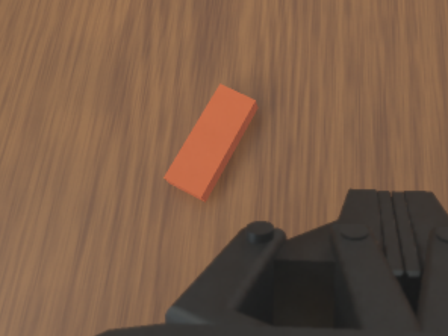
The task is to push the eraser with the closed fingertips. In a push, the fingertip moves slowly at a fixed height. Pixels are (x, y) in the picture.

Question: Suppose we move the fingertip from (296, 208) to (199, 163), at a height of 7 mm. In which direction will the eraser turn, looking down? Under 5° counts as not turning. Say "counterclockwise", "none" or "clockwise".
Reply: clockwise
